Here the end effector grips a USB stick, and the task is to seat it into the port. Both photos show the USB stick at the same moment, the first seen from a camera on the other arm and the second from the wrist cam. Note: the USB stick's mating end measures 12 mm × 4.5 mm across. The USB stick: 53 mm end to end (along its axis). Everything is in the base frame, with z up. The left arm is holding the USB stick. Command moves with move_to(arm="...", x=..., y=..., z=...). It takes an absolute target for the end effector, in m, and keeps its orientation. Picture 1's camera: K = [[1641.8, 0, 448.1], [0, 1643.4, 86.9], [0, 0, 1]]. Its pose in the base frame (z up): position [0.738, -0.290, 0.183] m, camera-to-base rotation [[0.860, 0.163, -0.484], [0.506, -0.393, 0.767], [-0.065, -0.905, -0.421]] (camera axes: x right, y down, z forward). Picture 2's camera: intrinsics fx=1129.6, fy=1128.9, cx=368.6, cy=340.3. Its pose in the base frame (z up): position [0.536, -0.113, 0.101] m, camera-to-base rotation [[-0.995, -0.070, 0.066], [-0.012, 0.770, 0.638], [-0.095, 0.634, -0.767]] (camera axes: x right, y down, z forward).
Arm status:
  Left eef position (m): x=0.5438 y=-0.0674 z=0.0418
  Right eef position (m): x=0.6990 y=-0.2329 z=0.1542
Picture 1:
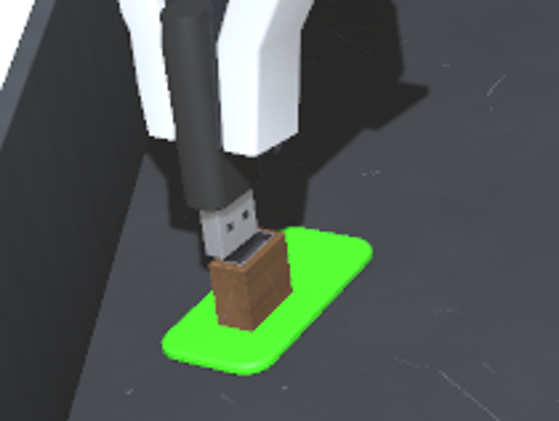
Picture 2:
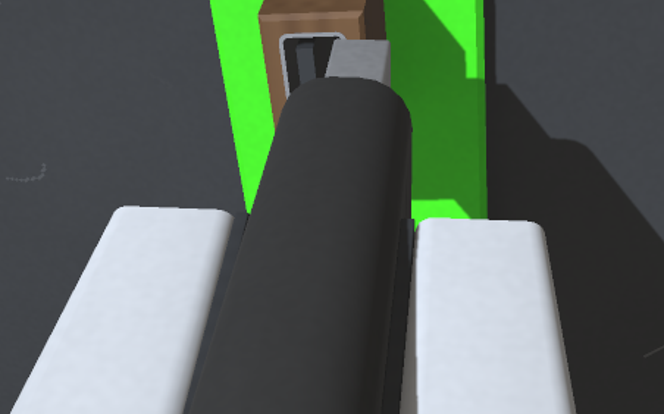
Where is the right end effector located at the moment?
x=0.6990 y=-0.2329 z=0.1542
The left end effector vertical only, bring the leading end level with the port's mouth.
move_to(arm="left", x=0.5438, y=-0.0674, z=0.0416)
